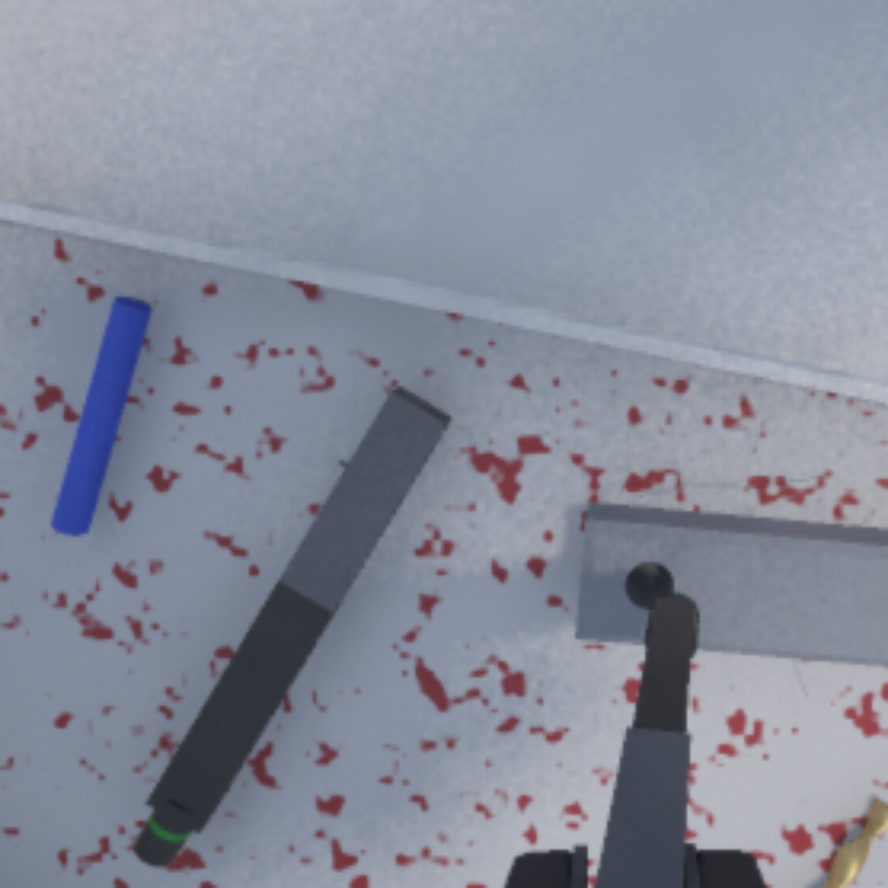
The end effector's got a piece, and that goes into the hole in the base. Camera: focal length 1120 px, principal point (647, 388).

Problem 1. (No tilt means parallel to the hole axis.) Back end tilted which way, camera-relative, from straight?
Toward the camera.
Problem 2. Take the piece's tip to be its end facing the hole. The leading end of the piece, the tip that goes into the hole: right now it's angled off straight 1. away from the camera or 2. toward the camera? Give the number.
1
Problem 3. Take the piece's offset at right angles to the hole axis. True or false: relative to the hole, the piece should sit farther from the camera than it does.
False
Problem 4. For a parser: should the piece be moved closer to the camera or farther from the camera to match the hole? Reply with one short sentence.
It should be moved closer to the camera.
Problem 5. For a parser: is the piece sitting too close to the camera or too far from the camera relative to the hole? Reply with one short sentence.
It is too far from the camera.
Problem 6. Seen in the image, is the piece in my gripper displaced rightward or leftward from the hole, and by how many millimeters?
Rightward, 3.7 mm
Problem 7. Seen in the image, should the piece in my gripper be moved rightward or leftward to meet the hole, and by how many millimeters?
Leftward, 3.7 mm
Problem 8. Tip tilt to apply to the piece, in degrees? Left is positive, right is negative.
+3°
